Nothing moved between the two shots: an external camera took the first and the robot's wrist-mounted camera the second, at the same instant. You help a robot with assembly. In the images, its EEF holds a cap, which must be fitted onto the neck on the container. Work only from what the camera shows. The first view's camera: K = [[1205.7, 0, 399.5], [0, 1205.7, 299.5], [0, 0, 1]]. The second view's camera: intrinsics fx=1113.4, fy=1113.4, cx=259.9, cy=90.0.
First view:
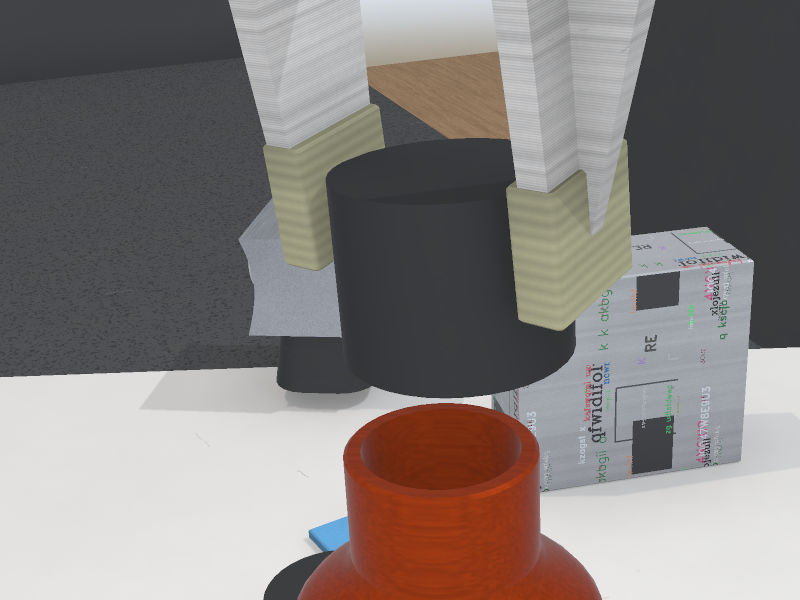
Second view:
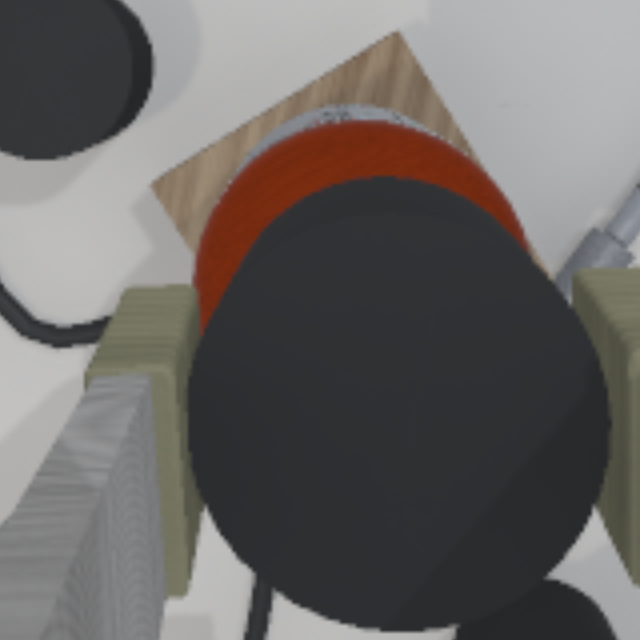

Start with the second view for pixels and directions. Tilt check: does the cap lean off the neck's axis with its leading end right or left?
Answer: right
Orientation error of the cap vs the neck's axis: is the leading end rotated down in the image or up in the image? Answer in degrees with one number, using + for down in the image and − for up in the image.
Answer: 0.1
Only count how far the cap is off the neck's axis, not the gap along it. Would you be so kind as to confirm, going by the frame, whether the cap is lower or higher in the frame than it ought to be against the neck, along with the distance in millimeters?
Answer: Higher, 5.2 mm
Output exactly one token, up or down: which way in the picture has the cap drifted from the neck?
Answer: up
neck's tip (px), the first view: (440, 447)
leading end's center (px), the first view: (459, 347)
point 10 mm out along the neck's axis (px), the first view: (438, 393)
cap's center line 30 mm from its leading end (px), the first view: (447, 169)
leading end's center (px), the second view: (385, 337)
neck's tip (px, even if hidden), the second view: (373, 346)
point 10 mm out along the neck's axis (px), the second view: (378, 367)
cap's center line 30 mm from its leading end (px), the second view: (394, 423)
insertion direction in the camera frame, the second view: [0.05, -0.03, 1.00]
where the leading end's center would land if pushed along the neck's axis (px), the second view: (377, 306)
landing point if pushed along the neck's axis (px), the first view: (462, 435)
